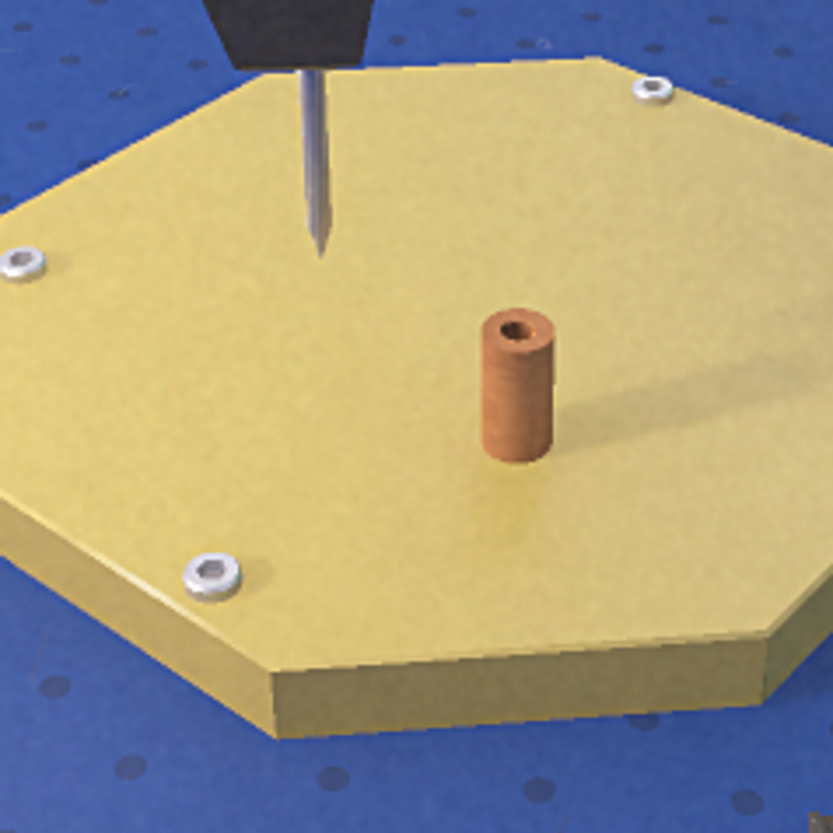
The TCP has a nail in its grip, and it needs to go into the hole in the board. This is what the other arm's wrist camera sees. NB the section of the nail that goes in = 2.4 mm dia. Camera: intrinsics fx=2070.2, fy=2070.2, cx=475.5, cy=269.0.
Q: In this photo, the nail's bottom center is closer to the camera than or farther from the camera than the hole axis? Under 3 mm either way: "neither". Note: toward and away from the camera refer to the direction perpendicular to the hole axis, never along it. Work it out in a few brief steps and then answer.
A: Bottom at (321, 257), hole at (518, 329)
Gap along the axis ≈ 7.5 mm
Pushed straight in, it lands at (324, 320)
Its miss has a component of 13.9 px farther from the camera
Scale that way ≈ 6.1 px/mm
Offset = 13.9 / 6.1 = 2.3 mm
Final answer: neither

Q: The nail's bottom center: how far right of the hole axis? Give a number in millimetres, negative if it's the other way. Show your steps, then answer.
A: Bottom at (321, 257), hole at (518, 329)
Gap along the axis ≈ 7.5 mm
Pushed straight in, it lands at (324, 320)
Its miss has a component of 192.7 px left
Scale that way ≈ 10.33 px/mm
Offset = 192.7 / 10.33 = 18.7 mm
Final answer: -18.7

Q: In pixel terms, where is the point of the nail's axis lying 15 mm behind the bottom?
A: (314, 118)

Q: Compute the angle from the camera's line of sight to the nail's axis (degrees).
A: 58°

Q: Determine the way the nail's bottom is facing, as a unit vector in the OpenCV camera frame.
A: [0.00, 0.84, 0.54]

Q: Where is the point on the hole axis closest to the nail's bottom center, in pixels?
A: (518, 266)

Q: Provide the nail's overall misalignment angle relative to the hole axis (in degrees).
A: 2°
